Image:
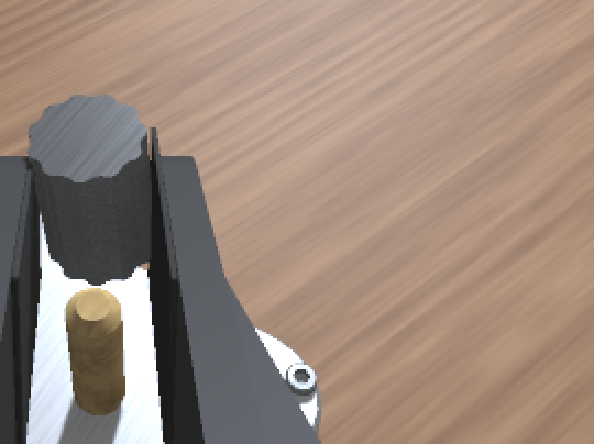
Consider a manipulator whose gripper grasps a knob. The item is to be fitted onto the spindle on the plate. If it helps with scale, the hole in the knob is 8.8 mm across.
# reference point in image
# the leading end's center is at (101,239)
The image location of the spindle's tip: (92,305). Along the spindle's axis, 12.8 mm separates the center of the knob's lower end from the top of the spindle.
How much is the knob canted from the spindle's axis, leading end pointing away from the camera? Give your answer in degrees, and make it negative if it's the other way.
-0.7
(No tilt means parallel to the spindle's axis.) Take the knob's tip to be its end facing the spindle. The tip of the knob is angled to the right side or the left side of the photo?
It is angled to the right side.
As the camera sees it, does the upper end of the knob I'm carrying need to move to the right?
Yes
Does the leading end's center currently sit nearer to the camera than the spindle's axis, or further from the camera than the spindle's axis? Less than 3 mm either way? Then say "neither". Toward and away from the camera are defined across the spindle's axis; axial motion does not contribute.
neither
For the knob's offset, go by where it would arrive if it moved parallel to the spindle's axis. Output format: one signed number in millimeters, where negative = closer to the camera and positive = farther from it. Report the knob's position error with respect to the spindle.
2.0
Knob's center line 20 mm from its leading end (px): (86,139)
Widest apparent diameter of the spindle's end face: 34 px
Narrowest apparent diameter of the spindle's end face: 30 px
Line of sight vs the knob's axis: 37.7°
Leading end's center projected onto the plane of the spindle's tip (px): (104,292)
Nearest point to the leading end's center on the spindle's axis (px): (88,252)
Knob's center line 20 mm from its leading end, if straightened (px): (95,140)
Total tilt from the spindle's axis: 3.1°
